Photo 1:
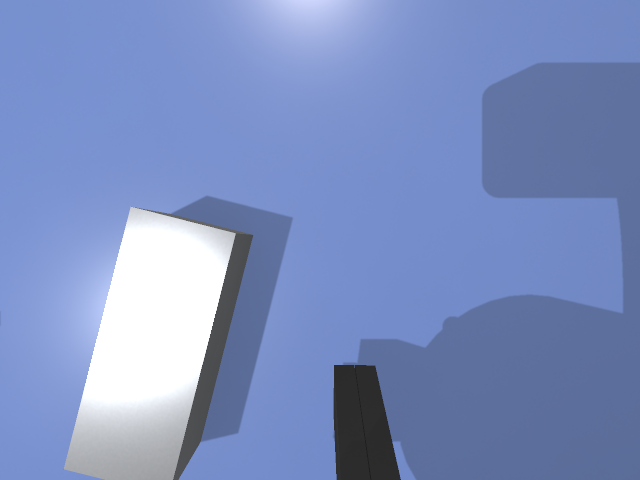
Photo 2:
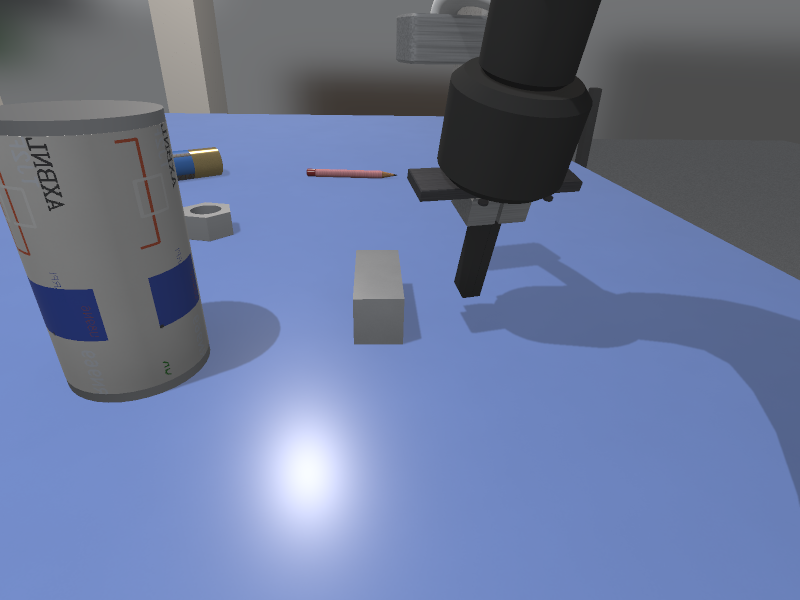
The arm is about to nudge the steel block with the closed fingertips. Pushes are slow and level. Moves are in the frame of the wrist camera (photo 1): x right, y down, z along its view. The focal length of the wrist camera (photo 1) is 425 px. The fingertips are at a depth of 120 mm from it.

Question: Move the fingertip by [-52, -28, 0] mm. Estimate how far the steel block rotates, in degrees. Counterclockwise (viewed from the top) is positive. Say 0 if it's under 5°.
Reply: 23

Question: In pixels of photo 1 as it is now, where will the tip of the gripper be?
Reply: [168, 287]

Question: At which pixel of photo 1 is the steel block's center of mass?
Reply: [169, 338]

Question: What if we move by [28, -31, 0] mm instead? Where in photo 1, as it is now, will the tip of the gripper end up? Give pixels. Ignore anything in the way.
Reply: [452, 275]

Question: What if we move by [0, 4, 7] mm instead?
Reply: [351, 392]

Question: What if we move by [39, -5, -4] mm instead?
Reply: [495, 370]
